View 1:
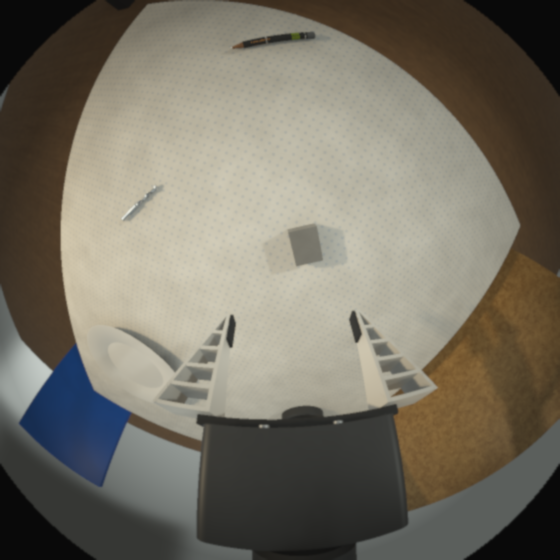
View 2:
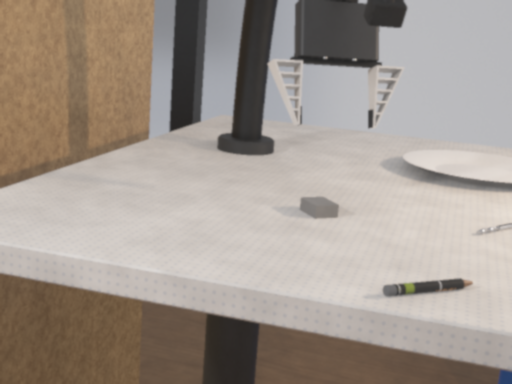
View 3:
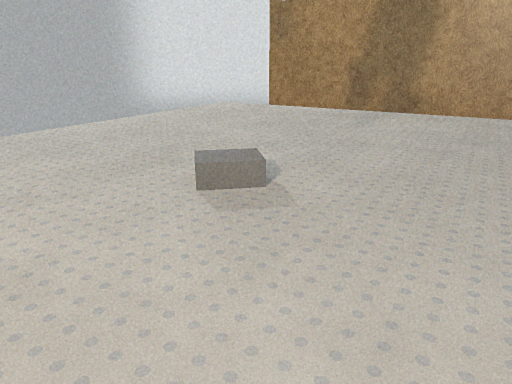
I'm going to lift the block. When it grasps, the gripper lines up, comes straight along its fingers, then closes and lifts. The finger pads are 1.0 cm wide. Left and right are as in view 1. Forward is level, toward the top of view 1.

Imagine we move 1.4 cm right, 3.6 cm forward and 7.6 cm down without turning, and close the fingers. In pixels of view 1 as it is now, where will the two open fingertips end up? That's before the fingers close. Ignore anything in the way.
(261, 238) and (345, 237)

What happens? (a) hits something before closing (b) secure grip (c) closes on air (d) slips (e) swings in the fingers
c

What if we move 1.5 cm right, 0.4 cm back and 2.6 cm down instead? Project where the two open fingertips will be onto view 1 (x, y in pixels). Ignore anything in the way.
(259, 303) and (357, 299)

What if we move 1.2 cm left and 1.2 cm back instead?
(221, 331) and (332, 328)

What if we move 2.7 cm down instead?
(240, 298) and (340, 295)

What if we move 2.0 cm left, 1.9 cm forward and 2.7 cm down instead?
(213, 277) and (319, 273)

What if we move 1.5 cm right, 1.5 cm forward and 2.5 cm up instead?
(250, 324) and (388, 317)

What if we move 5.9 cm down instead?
(246, 281) and (332, 278)

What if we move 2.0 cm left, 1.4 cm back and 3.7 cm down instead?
(222, 306) and (313, 303)

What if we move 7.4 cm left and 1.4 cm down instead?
(154, 304) and (246, 305)
